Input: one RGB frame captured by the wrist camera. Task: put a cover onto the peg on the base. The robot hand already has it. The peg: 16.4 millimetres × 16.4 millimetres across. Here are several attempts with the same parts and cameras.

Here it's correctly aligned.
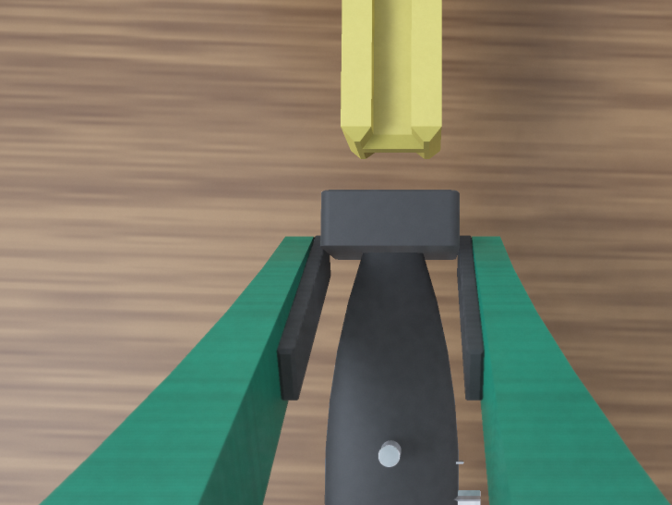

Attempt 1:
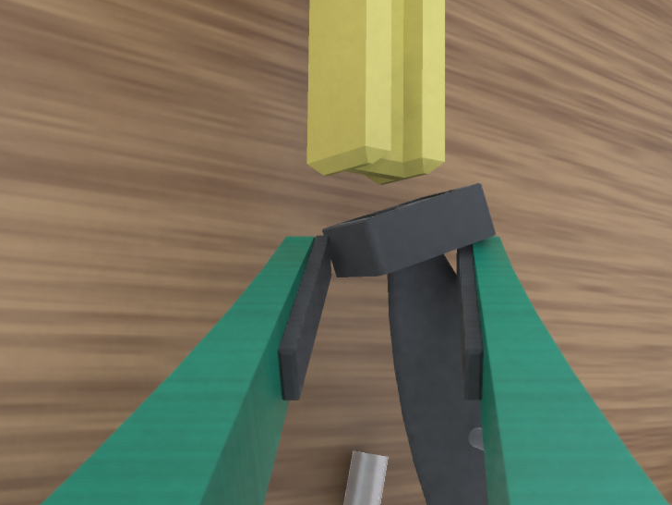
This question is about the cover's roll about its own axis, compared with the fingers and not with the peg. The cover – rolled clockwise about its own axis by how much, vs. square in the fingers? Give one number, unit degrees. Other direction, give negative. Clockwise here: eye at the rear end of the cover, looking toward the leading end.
26.9

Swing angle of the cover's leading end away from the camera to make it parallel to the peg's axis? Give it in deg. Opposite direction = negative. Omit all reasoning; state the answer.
11.3

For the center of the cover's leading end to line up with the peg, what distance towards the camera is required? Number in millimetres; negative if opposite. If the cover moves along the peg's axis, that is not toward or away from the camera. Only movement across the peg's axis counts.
2

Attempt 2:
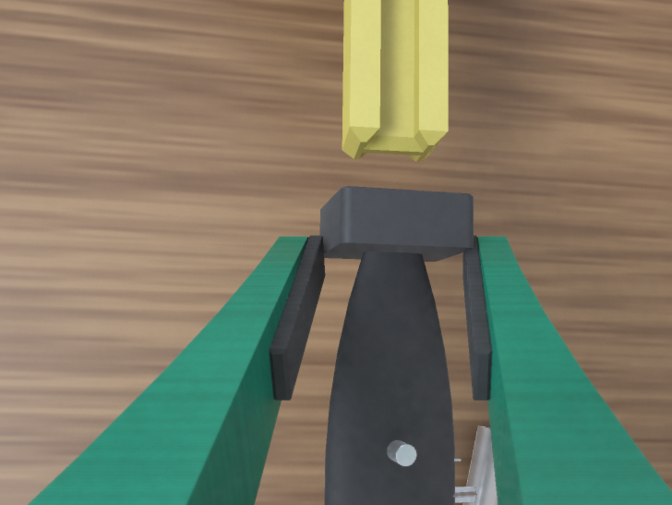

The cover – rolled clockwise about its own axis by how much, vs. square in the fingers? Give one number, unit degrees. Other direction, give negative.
17.3

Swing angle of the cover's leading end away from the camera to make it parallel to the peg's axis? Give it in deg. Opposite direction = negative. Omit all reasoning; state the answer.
-0.2

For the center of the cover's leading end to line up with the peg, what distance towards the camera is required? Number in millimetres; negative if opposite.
-2

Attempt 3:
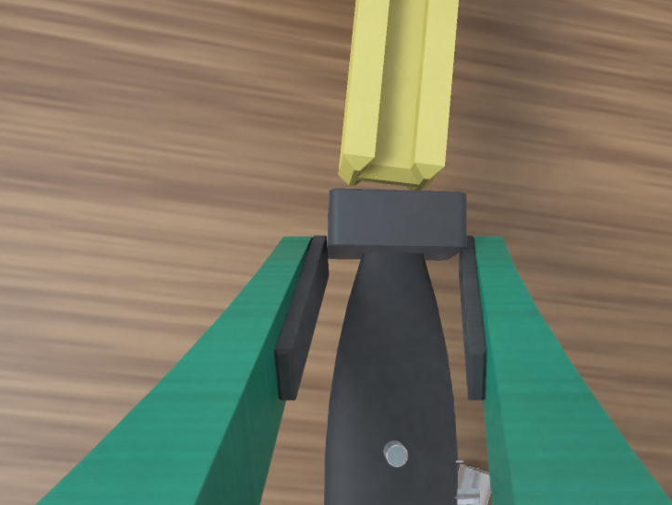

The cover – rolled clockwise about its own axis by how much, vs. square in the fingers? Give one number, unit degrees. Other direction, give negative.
7.9

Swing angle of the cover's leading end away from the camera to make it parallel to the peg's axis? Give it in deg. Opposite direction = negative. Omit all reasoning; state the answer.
0.6

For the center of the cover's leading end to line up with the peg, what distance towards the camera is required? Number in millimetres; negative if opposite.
1

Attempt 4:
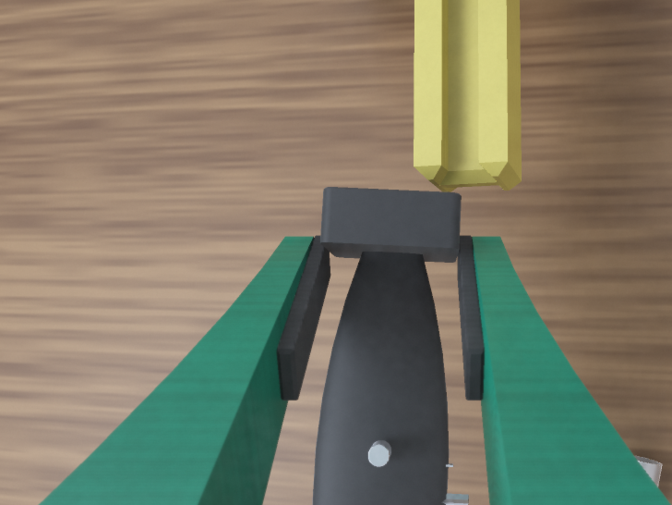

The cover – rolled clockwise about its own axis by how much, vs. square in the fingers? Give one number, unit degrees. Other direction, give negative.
0.0

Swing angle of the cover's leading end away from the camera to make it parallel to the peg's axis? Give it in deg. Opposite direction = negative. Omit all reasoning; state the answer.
0.3

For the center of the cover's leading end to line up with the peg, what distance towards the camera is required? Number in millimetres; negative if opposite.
-6

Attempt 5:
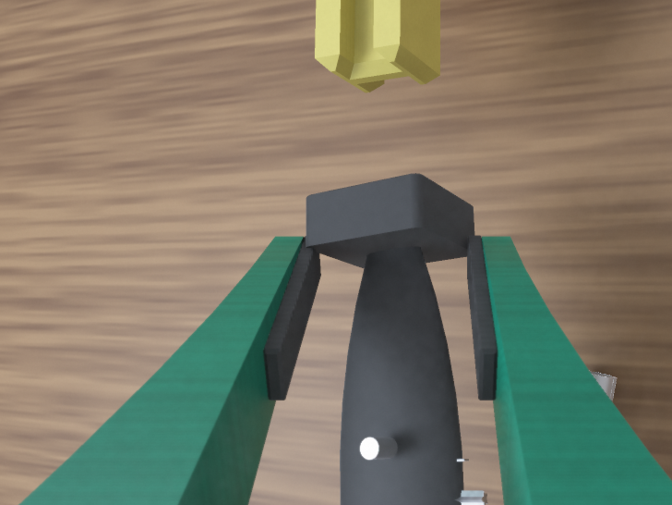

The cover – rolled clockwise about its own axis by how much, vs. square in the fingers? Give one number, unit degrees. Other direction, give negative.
-26.8

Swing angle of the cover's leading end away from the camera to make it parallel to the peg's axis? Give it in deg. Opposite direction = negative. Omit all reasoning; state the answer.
-7.0

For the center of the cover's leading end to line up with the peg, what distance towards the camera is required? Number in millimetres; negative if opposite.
-1

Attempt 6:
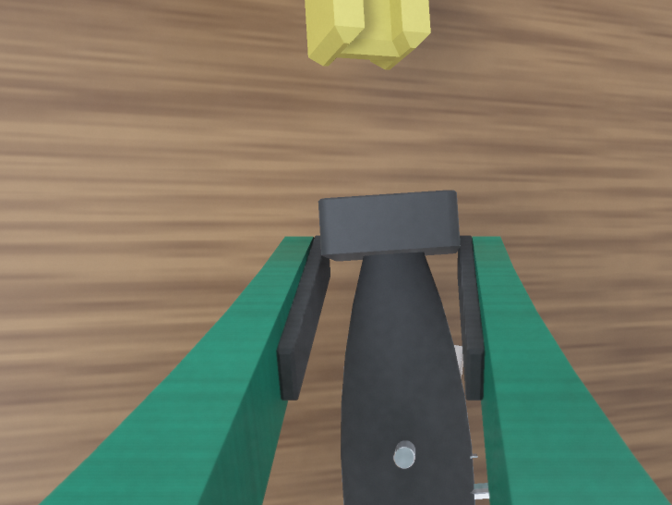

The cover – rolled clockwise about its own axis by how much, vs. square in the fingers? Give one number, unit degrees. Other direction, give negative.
0.1

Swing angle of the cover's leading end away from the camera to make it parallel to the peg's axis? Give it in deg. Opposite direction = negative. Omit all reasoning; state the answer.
0.0

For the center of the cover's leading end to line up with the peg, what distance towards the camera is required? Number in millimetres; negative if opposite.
2
